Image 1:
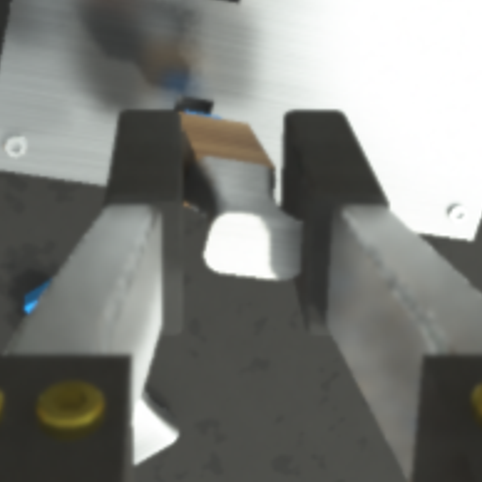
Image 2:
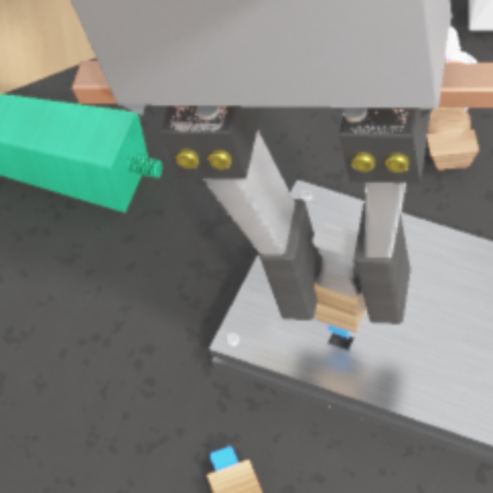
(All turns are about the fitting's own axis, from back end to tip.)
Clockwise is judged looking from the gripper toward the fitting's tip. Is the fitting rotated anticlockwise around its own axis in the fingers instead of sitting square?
No
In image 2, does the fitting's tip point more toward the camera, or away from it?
Away
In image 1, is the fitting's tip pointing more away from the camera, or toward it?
Away
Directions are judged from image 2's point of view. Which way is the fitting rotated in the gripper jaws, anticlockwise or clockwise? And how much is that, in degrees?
Clockwise, 13°
